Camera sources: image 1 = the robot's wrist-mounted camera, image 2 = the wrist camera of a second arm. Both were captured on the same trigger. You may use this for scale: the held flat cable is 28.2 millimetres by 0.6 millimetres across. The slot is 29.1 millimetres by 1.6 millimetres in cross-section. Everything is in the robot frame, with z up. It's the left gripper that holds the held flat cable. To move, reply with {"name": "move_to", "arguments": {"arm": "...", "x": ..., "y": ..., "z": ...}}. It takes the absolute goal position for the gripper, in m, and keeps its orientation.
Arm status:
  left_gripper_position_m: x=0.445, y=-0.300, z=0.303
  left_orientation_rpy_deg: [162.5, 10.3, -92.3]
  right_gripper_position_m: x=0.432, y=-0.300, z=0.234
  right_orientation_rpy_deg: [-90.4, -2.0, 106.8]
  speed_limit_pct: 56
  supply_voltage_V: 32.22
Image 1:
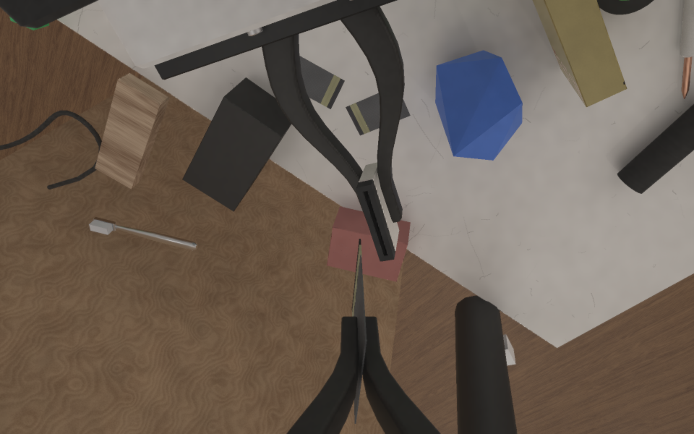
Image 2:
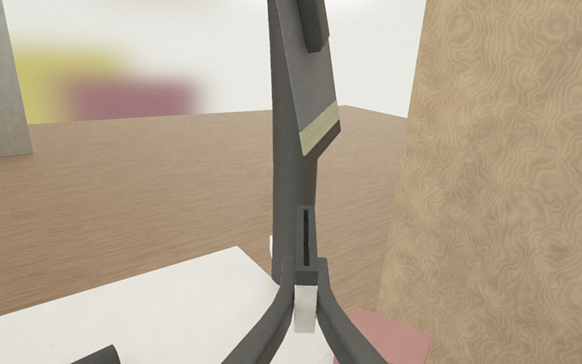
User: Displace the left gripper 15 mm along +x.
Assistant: {"name": "move_to", "arguments": {"arm": "left", "x": 0.460, "y": -0.300, "z": 0.303}}
